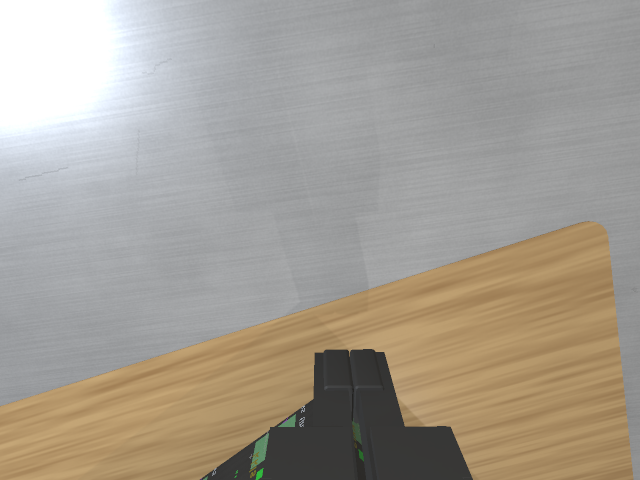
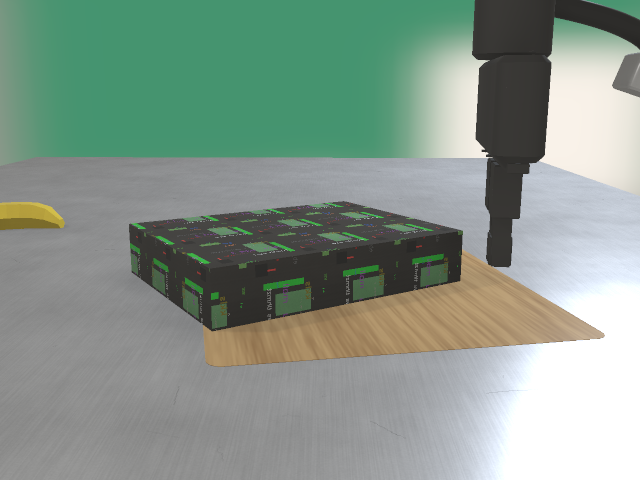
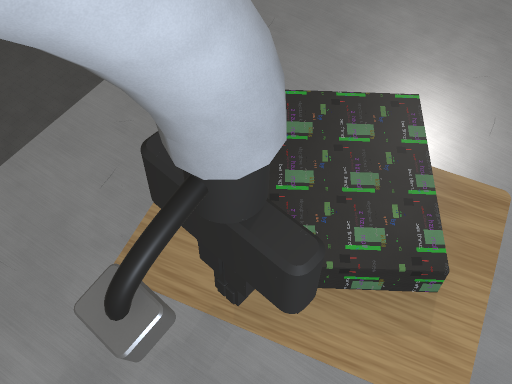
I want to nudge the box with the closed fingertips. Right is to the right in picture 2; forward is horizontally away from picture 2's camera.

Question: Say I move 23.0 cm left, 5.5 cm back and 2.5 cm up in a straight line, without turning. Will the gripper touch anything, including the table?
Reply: Yes
